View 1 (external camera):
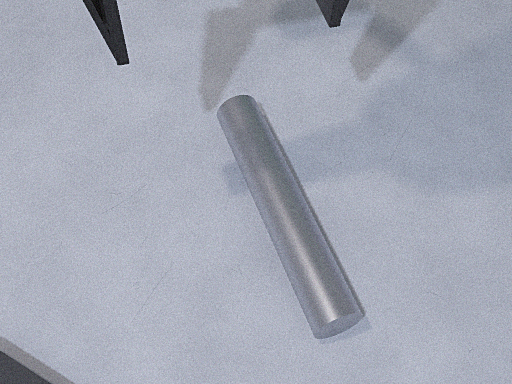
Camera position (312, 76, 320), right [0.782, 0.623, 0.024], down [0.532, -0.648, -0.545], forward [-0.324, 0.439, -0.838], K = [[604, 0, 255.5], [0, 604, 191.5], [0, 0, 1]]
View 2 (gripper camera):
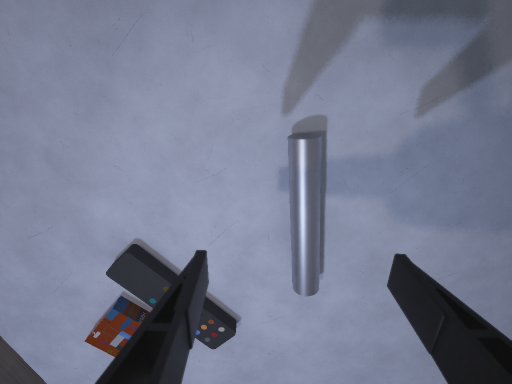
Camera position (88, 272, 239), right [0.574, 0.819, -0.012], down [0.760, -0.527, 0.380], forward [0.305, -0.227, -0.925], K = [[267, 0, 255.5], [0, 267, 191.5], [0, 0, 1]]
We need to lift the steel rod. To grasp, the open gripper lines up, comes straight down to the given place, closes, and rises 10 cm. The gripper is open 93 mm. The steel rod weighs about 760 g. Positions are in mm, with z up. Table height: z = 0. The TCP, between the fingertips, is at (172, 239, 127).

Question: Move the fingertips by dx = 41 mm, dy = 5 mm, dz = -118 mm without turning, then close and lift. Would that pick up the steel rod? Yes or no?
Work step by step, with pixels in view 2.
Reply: Open fingertips: (261, 215) and (358, 216)
Their height above the table: 9 mm
Way in: clear.
The fingers overlap it by 19 mm from their tips.
Width at the pads: 28 mm
Once gripped, the pads press on it head-on.
Weight: about 760 g
Center of mass: (305, 220), 2 mm horizontally from the middle of where it's gripped
The pads can hold that.
Answer: Yes

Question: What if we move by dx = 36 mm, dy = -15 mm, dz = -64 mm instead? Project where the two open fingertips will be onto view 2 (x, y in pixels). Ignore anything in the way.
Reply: (236, 255) and (354, 257)

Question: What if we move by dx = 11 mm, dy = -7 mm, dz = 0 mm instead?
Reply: (211, 286) and (386, 289)

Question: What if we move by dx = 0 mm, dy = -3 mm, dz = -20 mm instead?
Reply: (210, 247) and (370, 250)

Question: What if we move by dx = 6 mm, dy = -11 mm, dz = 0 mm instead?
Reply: (198, 284) and (375, 287)

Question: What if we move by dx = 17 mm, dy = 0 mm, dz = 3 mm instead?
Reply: (228, 292) and (406, 296)

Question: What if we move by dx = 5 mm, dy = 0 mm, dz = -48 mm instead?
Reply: (225, 227) and (361, 229)

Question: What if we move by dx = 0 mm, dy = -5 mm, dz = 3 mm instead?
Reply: (199, 275) and (383, 278)

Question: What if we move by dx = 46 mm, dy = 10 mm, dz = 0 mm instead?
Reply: (273, 314) and (441, 317)
